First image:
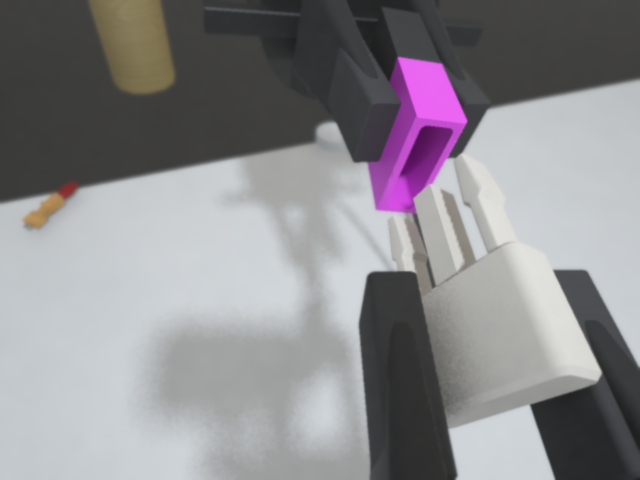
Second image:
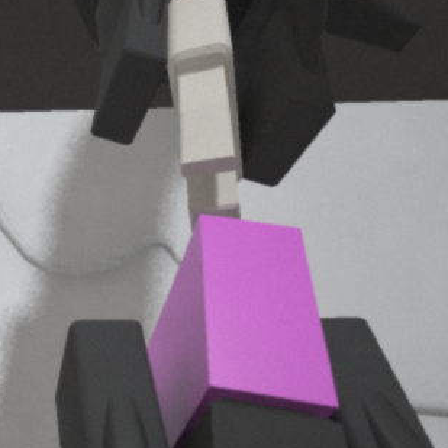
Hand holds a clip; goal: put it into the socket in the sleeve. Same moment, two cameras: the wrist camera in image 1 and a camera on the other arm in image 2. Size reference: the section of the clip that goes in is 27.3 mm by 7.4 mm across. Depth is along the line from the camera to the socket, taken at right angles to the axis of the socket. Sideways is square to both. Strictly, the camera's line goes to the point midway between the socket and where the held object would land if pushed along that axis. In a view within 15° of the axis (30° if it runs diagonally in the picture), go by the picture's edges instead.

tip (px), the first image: (432, 195)
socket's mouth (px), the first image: (416, 171)
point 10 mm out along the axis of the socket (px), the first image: (424, 200)
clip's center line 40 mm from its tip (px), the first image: (485, 366)
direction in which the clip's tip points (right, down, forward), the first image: [-0.05, -0.79, 0.61]
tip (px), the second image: (215, 221)
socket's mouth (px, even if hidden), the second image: (211, 295)
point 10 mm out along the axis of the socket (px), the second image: (208, 246)
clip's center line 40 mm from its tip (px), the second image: (203, 80)
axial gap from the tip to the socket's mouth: 0.0119 m
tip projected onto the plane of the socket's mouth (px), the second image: (219, 279)
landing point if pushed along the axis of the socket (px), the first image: (422, 160)
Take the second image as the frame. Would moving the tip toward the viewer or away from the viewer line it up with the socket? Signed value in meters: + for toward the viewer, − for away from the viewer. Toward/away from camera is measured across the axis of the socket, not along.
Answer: -0.0037
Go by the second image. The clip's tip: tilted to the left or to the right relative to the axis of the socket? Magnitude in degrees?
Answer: 0°
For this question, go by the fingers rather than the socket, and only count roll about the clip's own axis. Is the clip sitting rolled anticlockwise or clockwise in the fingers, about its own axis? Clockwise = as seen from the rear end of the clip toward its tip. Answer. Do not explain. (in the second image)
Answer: clockwise
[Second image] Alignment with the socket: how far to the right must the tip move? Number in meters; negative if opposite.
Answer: -0.0013
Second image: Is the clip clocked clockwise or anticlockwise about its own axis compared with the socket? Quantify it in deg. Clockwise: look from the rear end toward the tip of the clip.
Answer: clockwise, 21°
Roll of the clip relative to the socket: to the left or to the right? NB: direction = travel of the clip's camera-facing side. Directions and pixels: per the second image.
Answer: left
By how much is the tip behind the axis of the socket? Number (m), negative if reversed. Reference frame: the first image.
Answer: -0.0033
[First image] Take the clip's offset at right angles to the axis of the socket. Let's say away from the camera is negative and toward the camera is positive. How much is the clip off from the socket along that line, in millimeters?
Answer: +3.3 mm
